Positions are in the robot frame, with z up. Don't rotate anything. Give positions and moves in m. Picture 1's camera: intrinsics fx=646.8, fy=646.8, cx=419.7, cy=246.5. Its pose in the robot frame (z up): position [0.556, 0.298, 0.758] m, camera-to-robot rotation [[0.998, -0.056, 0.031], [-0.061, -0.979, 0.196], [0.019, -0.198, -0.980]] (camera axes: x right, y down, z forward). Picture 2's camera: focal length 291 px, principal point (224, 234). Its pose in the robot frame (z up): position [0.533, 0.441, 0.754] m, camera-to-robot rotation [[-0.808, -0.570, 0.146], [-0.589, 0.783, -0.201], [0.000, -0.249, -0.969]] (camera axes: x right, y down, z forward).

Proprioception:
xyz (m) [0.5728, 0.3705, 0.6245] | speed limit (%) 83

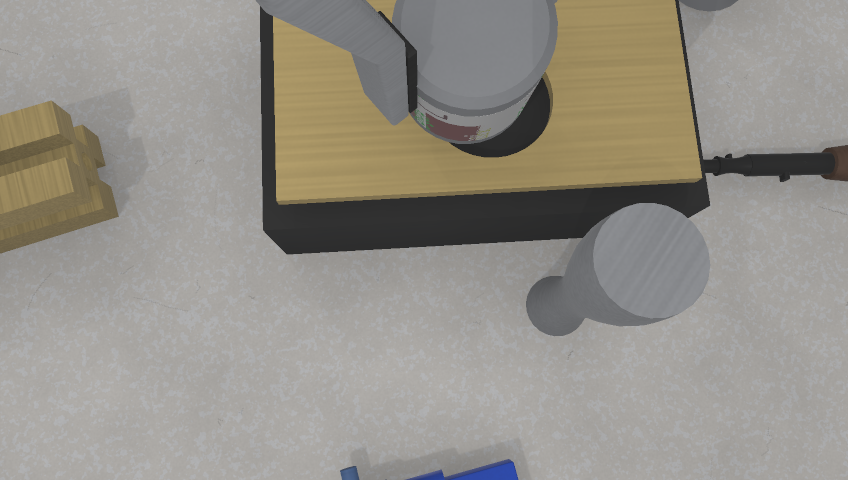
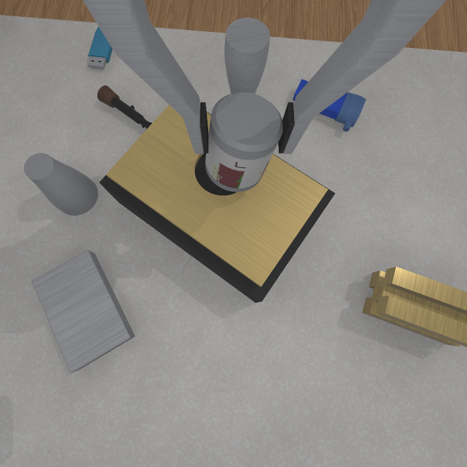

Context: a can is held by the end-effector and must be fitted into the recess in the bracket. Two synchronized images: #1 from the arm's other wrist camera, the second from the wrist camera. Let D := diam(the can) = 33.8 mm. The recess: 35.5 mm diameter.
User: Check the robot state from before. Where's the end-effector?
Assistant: [0.5728, 0.3705, 0.6245]
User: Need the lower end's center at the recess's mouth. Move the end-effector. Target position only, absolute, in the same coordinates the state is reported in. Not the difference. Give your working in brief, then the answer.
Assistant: Now at [0.5728, 0.3705, 0.6245]
Move by [0.0080, 0.0000, -0.0106]
x: 0.5728 + 0.0080 = 0.5808
y: 0.3705 + 0.0000 = 0.3705
z: 0.6245 - 0.0106 = 0.6139
Answer: [0.5808, 0.3705, 0.6139]
